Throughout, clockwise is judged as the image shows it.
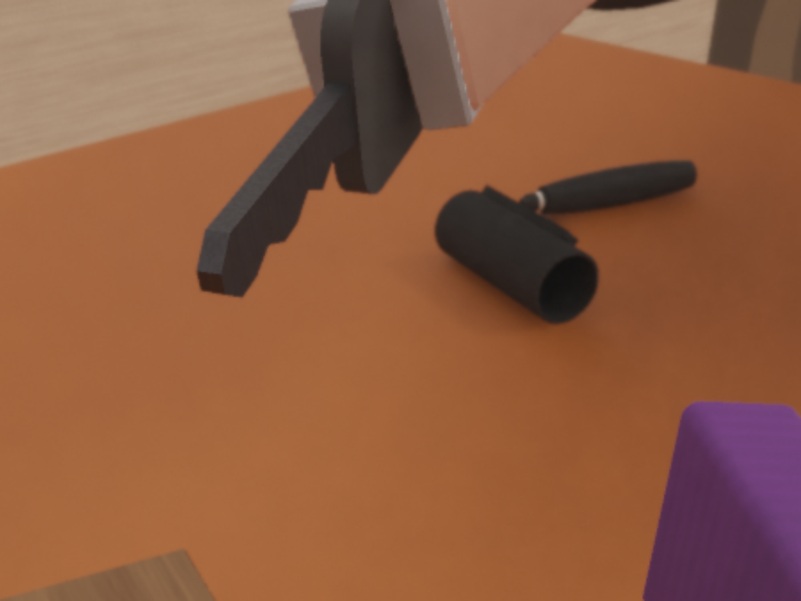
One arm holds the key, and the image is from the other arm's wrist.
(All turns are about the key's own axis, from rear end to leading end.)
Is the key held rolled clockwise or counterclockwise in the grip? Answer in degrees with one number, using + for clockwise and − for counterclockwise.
12
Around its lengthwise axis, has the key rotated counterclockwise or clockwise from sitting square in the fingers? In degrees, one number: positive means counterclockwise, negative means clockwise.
-12
